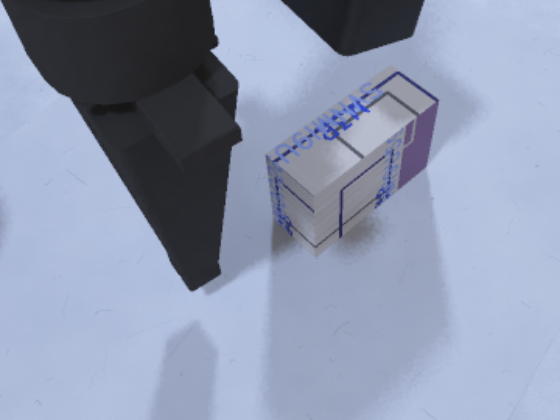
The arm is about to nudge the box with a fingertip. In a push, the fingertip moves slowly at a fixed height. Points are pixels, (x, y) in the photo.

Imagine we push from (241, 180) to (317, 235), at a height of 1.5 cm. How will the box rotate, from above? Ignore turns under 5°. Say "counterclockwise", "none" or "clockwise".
counterclockwise

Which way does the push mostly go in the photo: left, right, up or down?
right
